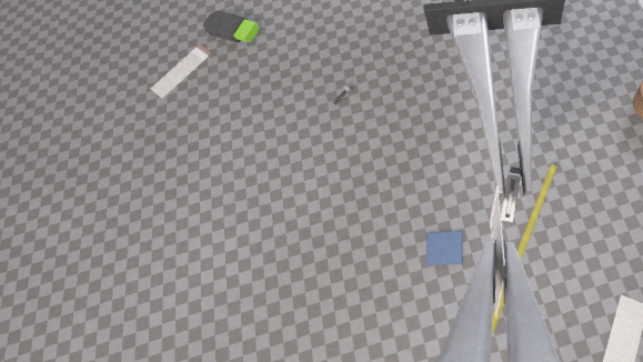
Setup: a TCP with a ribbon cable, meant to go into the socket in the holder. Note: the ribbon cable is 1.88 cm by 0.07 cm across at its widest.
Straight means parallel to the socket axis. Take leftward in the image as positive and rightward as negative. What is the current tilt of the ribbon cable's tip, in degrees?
8°

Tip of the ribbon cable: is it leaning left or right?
Left.

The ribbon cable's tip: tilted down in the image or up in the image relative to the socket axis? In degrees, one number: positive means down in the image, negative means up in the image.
-17

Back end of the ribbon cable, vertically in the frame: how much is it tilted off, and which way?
17°, down

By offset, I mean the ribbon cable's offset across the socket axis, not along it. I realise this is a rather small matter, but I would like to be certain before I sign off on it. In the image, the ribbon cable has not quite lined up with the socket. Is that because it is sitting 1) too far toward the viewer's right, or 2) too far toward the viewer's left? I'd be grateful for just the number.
2

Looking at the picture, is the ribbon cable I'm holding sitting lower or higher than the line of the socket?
higher

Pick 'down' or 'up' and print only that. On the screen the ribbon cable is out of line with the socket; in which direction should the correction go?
down

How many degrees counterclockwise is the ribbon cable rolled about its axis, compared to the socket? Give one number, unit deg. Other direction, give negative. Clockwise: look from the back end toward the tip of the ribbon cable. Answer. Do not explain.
-1

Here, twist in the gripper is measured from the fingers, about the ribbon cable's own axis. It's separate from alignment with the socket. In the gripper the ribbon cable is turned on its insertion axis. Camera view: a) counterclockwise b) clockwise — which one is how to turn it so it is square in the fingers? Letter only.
a

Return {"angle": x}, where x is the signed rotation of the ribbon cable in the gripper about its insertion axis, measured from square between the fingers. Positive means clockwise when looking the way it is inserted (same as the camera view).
{"angle": 9}
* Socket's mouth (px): (510, 198)
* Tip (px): (493, 199)
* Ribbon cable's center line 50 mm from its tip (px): (498, 274)
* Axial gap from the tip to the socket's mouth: 16.5 mm
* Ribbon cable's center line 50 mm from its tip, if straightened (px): (476, 236)
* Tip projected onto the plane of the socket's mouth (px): (497, 191)
